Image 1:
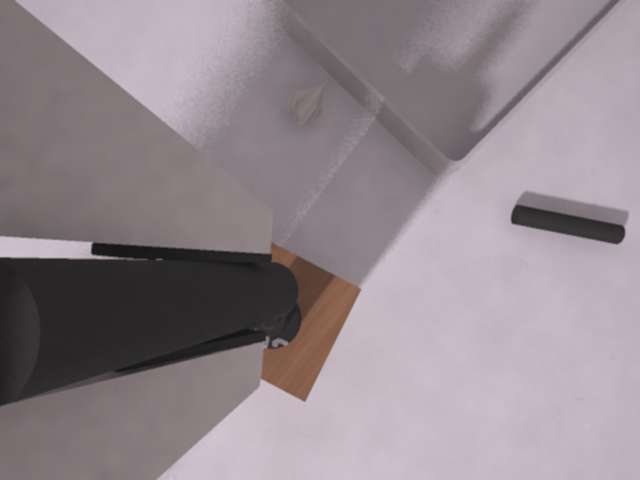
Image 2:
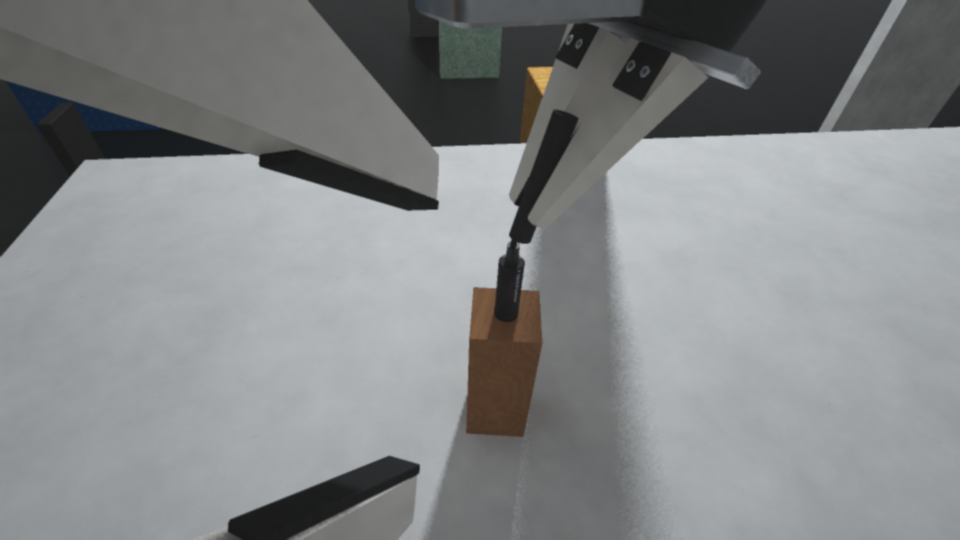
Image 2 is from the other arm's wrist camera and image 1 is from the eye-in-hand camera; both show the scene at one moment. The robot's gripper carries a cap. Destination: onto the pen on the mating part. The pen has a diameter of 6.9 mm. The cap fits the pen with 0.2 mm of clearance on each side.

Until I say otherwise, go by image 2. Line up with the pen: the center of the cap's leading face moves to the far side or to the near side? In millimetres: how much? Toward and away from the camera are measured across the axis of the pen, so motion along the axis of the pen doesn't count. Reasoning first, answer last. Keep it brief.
Leading end at (519, 238), pen at (514, 233)
Gap along the axis ≈ 1.8 mm
Pushed straight on, it lands at (519, 241)
Its miss has a component of 7.5 px to the near side
Scale that way ≈ 1.34 px/mm
Offset = 7.5 / 1.34 = 5.6 mm
Answer: 5.6 mm to the far side
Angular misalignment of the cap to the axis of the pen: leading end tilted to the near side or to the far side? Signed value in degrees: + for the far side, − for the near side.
-14
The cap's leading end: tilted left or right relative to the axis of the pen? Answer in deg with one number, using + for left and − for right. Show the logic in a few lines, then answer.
Leading end at (519, 238)
50 mm back along its center line: (559, 132)
If it were straight, that would be at (531, 137)
The difference has a component of 27.5 px right
At about 2.53 px/mm, that's 27.5 / 2.53 = 10.9 mm
Its rear end leans asin(10.9 / 50) = 13° that way, so its leading end points left
Answer: 13
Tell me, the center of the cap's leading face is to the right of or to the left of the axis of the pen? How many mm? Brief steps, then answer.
Leading end at (519, 238), pen at (514, 233)
Gap along the axis ≈ 1.8 mm
Pushed straight on, it lands at (519, 241)
Its miss has a component of 5.3 px right
Scale that way ≈ 2.15 px/mm
Offset = 5.3 / 2.15 = 2.5 mm
Answer: 2.5 mm right
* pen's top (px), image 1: (267, 322)
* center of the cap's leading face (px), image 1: (271, 290)
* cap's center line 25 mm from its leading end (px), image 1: (206, 299)
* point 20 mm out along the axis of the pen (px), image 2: (518, 197)
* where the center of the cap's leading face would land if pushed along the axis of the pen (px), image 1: (272, 290)
